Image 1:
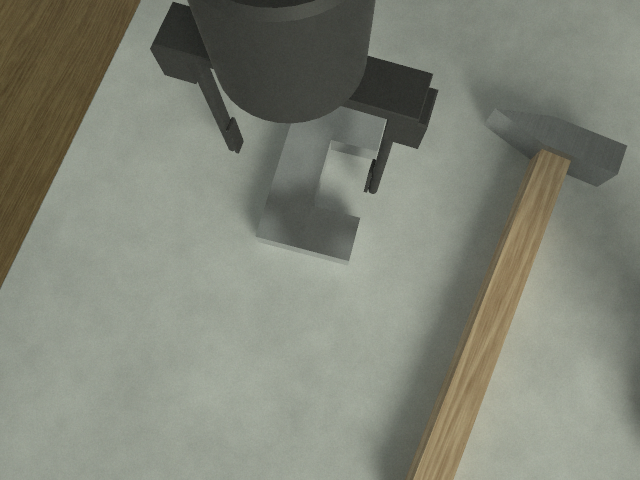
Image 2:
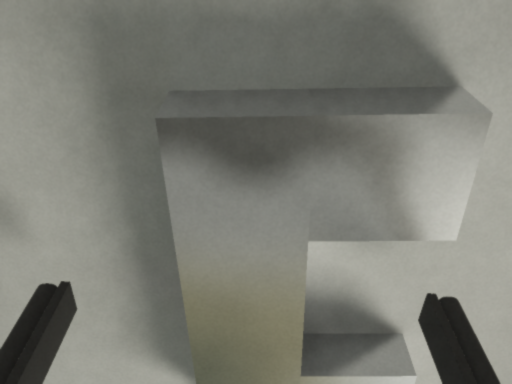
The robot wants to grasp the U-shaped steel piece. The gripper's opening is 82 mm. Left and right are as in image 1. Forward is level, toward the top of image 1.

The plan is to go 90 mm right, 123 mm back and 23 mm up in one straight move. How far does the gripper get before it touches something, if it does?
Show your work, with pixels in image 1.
Path of the gripper's tip: (302, 166) to (475, 373)
Height above the table: 10 mm to 33 mm
Nothing is in the way.
Answer: All the way
